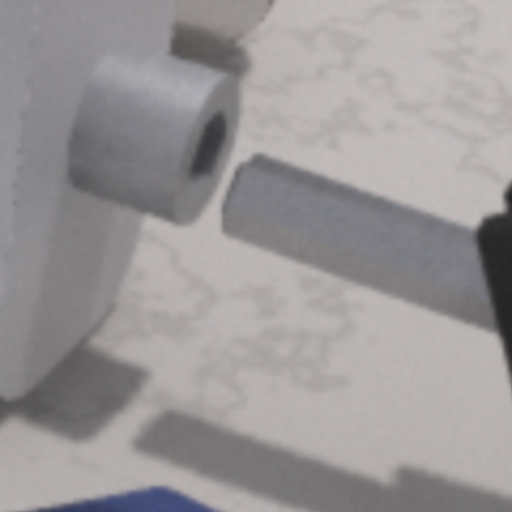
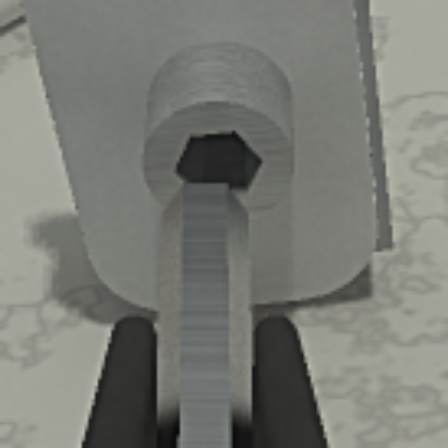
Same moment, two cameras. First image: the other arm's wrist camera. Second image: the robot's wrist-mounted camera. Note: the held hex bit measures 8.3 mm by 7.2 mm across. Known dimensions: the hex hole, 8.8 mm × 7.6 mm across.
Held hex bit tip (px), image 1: [235, 191]
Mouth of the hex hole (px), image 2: [218, 166]

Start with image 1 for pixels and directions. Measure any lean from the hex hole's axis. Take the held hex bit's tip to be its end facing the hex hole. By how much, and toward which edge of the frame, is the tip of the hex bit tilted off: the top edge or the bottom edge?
2° toward the top edge

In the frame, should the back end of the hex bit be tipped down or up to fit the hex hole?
up
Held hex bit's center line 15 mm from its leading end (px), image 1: [385, 245]
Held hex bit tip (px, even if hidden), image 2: [204, 209]
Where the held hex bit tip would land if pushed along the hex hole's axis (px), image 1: [198, 179]
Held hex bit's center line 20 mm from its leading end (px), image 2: [204, 353]
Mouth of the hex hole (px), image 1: [208, 151]
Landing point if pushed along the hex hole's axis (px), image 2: [205, 186]
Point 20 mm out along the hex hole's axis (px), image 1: [408, 216]

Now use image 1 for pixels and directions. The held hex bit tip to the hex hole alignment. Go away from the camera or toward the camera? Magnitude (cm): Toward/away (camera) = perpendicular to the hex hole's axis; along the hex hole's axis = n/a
0.0 cm

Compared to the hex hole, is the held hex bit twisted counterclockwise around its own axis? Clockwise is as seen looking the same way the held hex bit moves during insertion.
No

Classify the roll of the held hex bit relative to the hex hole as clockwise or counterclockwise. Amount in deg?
9 degrees clockwise
